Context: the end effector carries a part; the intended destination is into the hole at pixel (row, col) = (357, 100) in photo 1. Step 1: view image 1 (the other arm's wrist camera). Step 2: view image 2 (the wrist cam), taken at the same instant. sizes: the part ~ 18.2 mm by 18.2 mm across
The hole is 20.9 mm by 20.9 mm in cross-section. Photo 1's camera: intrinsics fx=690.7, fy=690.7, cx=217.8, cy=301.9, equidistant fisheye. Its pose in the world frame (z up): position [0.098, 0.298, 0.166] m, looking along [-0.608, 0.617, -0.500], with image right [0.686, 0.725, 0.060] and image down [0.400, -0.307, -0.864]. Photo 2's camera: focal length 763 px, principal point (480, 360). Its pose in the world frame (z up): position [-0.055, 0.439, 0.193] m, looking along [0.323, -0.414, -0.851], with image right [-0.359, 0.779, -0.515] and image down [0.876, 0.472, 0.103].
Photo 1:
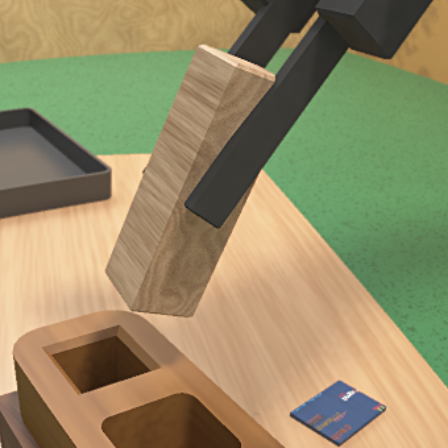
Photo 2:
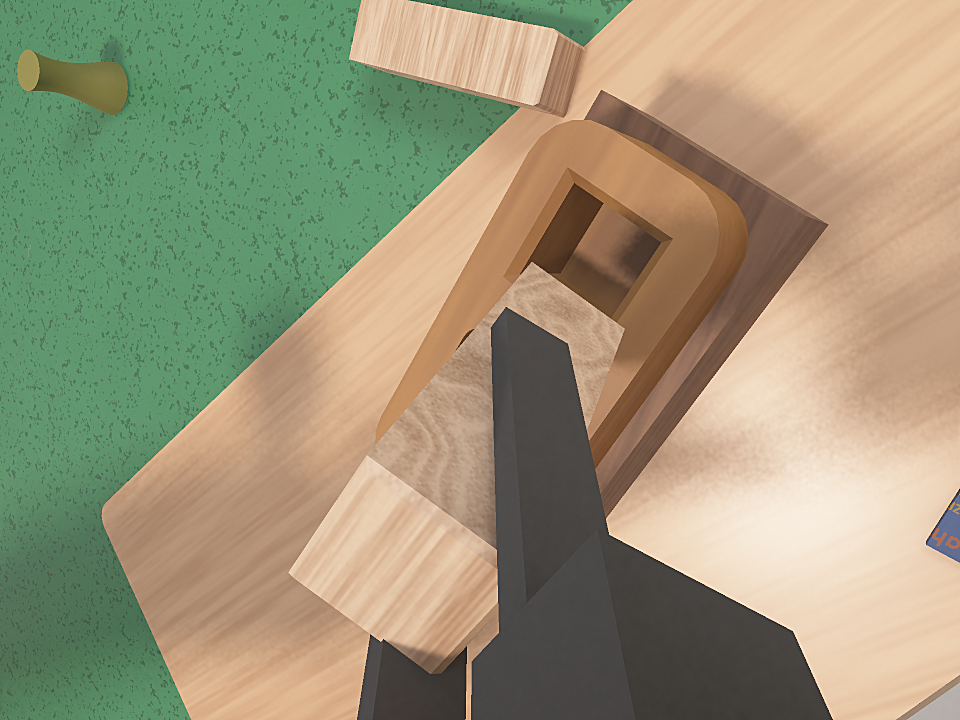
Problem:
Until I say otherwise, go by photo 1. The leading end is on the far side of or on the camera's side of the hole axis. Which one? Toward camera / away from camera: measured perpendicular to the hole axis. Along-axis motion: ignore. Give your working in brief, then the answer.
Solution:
Photo 1: leading end at (146, 296), hole at (100, 357)
Photo 2: leading end at (548, 334), hole at (582, 259)
Let g be the gap along the axis, d the offset away from photo 1's camera, and s the offset to the right in photo 1
s ≈ 12.6 mm
In photo 1 it looks 15.0 mm out along the axis: 0.82 g + 0.57 d - 0.02 s = 15.0
In photo 2 it looks 5.2 mm out along the axis: 0.4 g - 0.79 d - 0.47 s = 5.2
Solving: g = 21.0 mm, d = -3.4 mm
Answer: Camera's side
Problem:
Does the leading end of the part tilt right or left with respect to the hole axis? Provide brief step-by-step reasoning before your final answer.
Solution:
Leading end at (146, 296)
50 mm back along its center line: (225, 117)
If it were straight, that would be at (150, 104)
The difference has a component of 76.4 px right
At about 4.34 px/mm, that's 76.4 / 4.34 = 17.6 mm
Its rear end leans asin(17.6 / 50) = 21° that way, so its leading end points left
Answer: Left
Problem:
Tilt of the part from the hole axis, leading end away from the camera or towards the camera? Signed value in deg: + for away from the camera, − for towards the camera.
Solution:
-3
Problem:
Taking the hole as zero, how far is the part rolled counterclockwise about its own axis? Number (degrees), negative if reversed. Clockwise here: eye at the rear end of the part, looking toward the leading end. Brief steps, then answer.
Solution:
Across its leading end, its midline runs from (119, 293) to (173, 300)
Matched to the hole, that would run from (120, 294) to (171, 298)
So it's rolled about 5° clockwise
Answer: -5
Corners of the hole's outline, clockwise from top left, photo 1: (50, 348), (116, 329), (152, 366), (82, 388)
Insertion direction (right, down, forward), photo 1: [-0.06, 0.86, 0.50]
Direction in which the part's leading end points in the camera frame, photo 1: [-0.40, 0.84, 0.38]
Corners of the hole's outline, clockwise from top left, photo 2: (569, 181), (657, 242), (595, 336), (515, 274)
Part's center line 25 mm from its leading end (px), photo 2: (508, 400)
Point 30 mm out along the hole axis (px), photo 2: (505, 257)
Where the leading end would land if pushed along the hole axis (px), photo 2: (596, 326)
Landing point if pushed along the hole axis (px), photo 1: (146, 363)
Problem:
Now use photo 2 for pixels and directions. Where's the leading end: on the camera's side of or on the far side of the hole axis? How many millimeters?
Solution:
2.0 mm to the camera's side
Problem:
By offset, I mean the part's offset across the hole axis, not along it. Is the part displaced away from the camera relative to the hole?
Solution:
No
